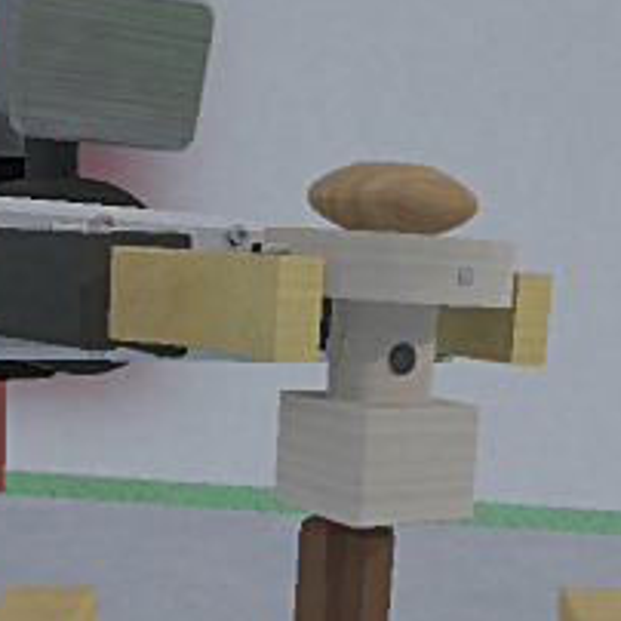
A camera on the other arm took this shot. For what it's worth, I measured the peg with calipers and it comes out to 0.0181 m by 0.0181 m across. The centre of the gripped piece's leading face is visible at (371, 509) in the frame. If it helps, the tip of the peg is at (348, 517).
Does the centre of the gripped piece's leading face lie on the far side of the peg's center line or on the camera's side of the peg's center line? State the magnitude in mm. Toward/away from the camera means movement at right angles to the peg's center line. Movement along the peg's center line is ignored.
Can't tell exactly from this view: somewhere between 11.0 mm to the camera's side and 2.0 mm to the far side. I'd look again from closer, or from another side.
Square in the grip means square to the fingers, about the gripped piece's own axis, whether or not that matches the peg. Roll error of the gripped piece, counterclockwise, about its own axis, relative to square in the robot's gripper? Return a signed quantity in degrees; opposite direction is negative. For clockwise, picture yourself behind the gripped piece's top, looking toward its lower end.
0.0
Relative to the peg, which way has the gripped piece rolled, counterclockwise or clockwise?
Clockwise
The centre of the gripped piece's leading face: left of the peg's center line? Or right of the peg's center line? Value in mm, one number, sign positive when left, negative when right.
-4.3
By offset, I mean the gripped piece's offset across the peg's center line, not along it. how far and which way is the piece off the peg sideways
4.3 mm right
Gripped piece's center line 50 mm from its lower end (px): (390, 232)
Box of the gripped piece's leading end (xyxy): [269, 492, 476, 528]
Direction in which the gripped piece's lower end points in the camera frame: [-0.06, 0.98, 0.18]
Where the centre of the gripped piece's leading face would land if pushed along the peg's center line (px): (370, 527)
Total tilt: 0.0 deg
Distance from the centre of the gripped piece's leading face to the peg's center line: 9.2 mm
